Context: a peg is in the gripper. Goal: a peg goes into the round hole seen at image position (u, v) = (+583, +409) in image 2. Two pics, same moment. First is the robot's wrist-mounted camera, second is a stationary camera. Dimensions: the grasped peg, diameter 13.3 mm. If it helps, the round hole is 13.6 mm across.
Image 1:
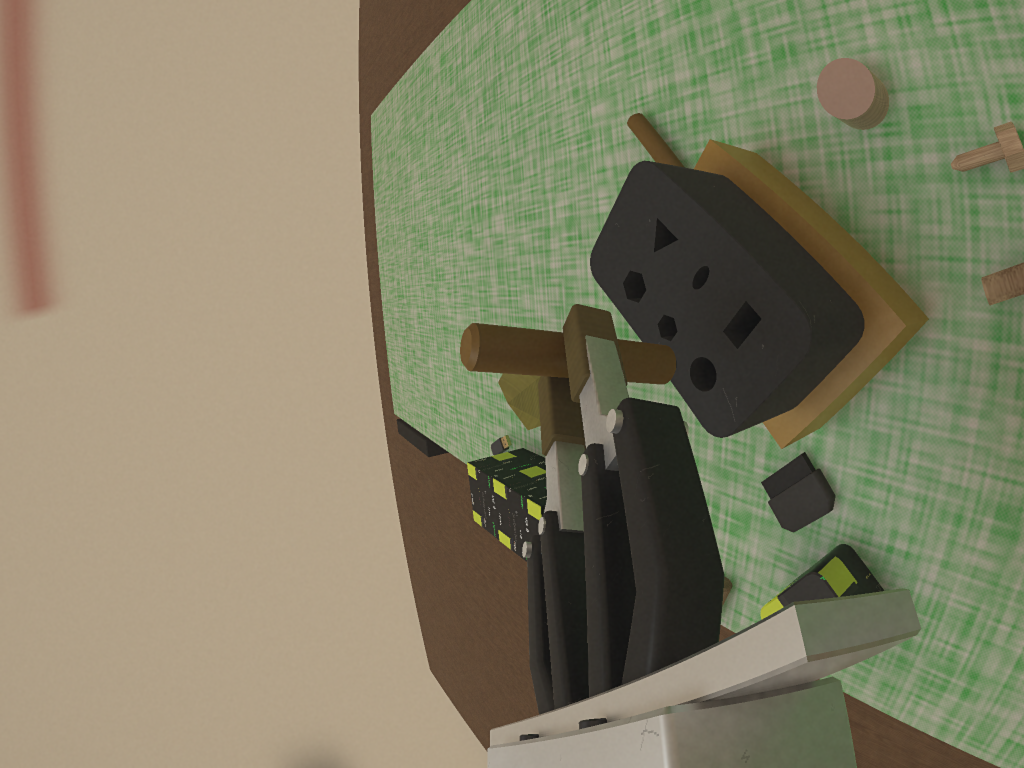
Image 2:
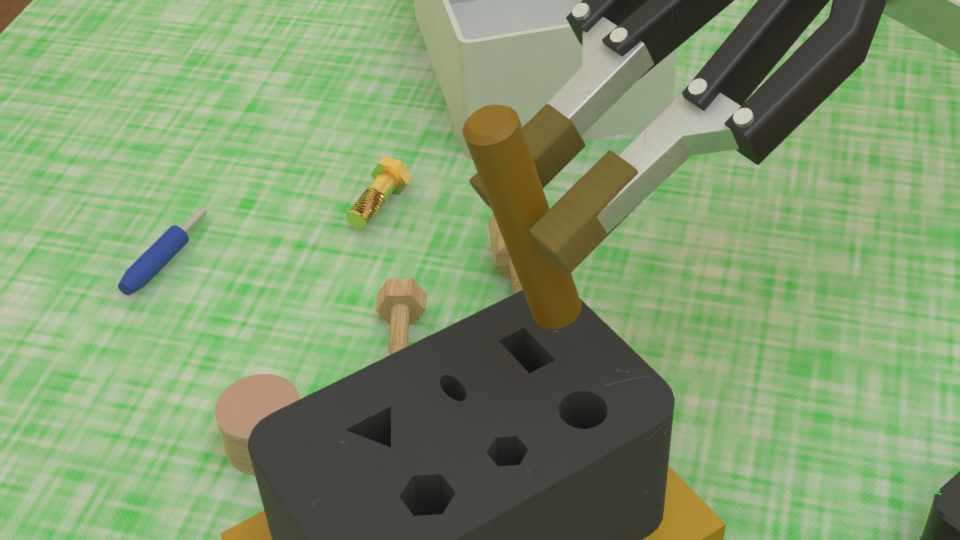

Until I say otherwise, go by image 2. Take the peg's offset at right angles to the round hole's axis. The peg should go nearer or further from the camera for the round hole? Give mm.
Nearer, 8.8 mm.

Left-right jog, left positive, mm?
-7.0 mm

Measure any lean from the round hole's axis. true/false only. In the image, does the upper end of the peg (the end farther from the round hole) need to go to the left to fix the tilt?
false

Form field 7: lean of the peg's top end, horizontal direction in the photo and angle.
Left, 13°

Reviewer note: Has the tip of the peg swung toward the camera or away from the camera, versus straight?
The tip has swung 5° away from the camera.
